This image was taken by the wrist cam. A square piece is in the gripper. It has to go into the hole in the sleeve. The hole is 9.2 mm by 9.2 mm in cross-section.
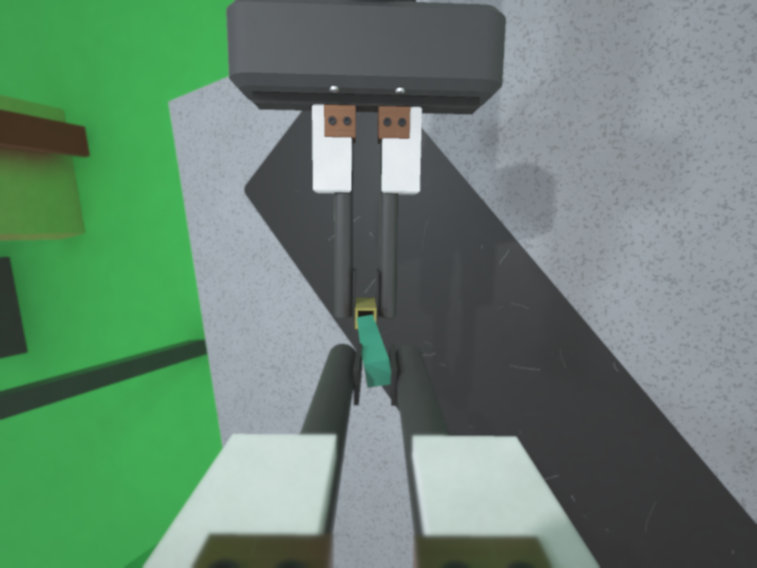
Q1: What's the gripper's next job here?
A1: Tilt the square piece's rear end 2° left, pivoting on its tip. Turn it 9° clockwise, as seen from its rear end. Shift the square piece 1.4 mm toward the bottom of the picture. Then guide it straight in.
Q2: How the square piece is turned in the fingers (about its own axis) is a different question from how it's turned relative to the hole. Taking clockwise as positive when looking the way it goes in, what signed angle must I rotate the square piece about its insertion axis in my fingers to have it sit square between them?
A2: 9°
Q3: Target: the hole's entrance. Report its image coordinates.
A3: [365, 318]
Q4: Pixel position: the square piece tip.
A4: [365, 324]
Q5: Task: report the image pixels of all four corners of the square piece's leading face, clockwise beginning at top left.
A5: [356, 317], [372, 314], [375, 330], [359, 333]
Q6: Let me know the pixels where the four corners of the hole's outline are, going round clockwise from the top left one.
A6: [357, 310], [374, 310], [374, 326], [357, 326]
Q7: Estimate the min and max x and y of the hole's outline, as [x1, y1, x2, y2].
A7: [357, 310, 374, 326]
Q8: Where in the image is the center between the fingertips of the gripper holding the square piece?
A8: [375, 358]
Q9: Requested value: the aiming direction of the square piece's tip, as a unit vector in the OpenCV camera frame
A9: [-0.08, -0.13, 0.99]
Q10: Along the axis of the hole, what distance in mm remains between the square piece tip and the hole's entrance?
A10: Can't tell exactly from nearly end-on: probably 5 to 30 mm. A look from the side would settle it.
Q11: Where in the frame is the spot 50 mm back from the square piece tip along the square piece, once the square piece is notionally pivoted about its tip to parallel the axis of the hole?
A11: [367, 352]
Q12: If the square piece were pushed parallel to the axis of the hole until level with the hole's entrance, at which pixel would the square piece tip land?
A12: [365, 316]
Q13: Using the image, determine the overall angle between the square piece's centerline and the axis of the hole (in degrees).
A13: 2°
